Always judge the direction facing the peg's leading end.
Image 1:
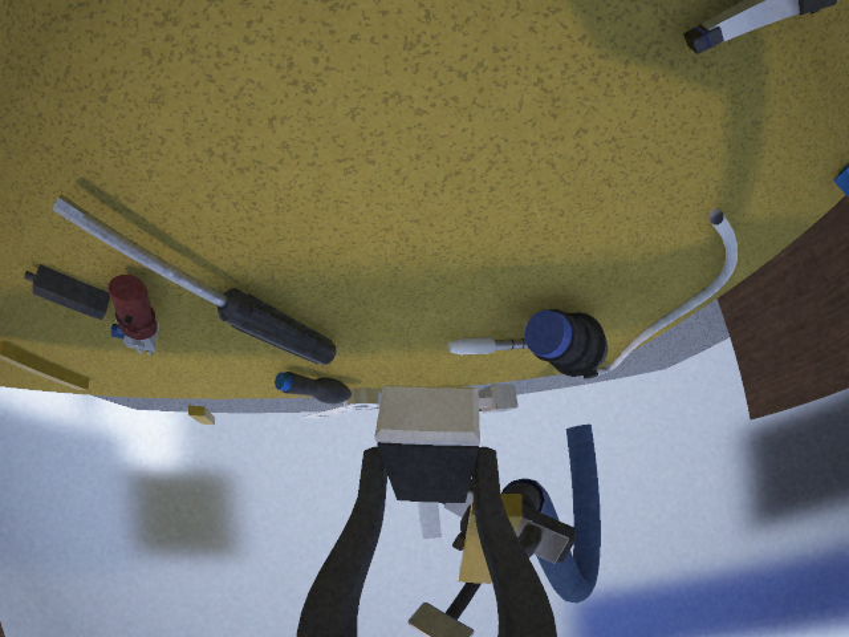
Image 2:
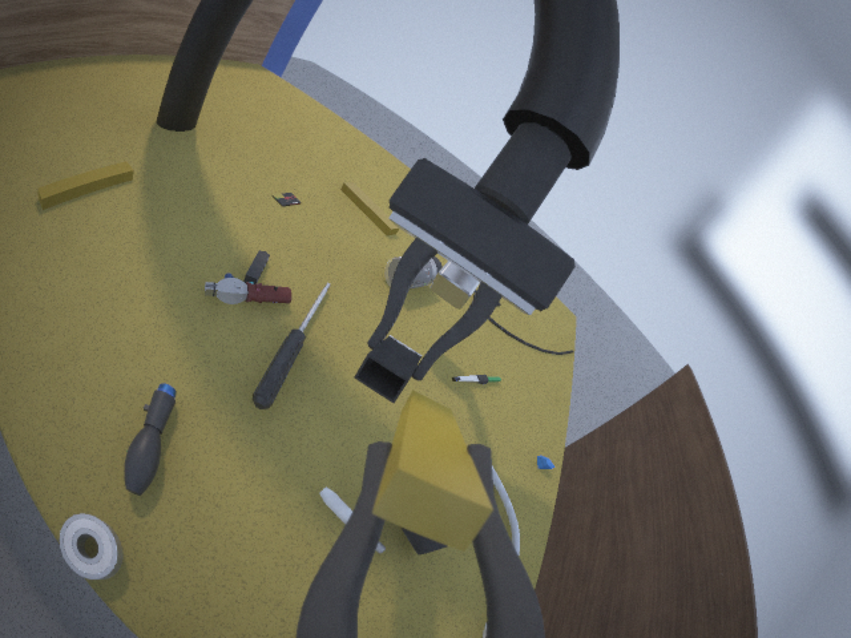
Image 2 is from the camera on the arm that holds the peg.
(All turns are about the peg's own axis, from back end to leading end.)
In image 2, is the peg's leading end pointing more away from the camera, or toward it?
away
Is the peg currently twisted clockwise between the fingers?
no
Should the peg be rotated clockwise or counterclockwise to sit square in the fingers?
clockwise
